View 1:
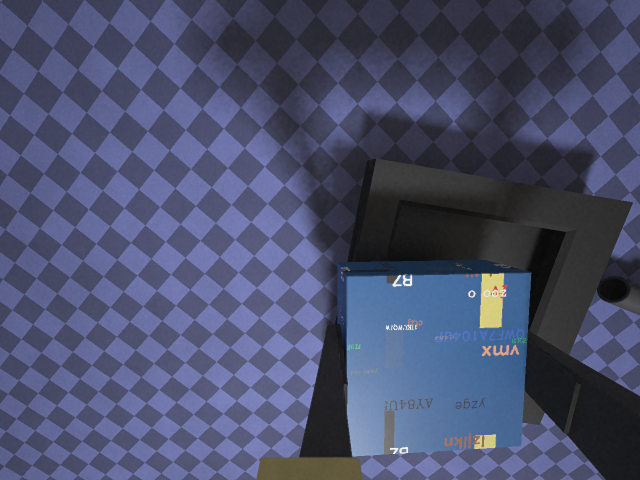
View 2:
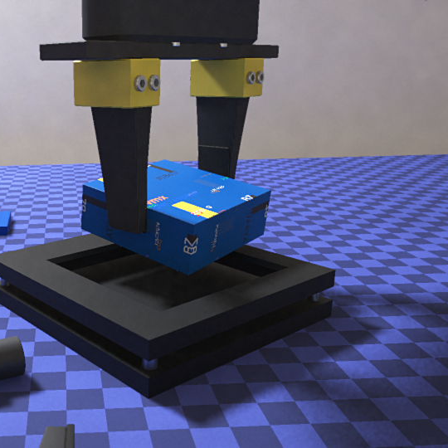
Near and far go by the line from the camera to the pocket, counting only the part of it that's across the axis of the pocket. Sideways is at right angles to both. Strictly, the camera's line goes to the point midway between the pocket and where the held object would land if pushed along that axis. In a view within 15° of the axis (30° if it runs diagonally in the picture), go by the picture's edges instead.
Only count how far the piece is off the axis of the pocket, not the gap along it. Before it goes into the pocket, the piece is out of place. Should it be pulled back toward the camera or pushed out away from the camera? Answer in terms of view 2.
Pulled back
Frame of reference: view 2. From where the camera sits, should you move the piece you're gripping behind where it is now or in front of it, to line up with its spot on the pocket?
In front
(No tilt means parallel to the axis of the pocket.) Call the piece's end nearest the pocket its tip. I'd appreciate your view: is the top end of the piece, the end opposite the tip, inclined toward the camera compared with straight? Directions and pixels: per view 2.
Yes
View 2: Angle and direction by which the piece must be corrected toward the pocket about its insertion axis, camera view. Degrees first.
9.3° clockwise
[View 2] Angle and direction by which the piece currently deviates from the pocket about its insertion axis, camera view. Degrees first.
9.3° counterclockwise
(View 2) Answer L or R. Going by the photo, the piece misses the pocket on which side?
R
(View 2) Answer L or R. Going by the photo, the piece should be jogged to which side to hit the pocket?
L
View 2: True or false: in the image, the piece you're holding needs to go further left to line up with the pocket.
True
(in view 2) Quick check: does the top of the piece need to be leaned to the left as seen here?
Yes.
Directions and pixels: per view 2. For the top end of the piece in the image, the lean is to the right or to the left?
right
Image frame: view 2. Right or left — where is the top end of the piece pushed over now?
It is pushed over to the right.
